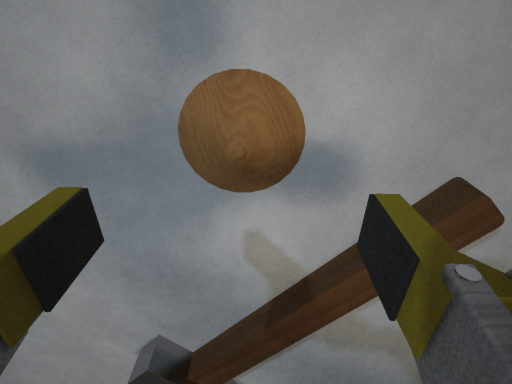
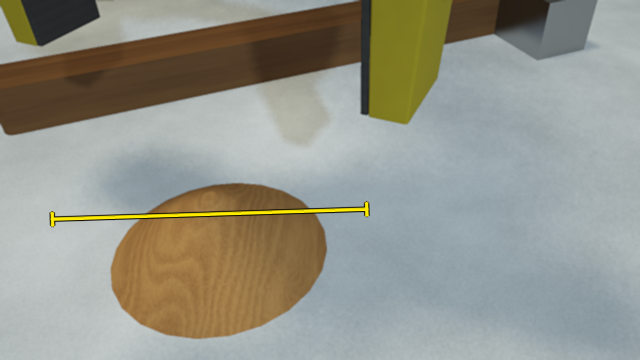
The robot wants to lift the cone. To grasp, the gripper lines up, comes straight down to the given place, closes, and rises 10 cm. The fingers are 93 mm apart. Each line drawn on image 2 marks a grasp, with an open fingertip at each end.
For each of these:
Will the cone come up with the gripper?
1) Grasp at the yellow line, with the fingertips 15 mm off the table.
No.
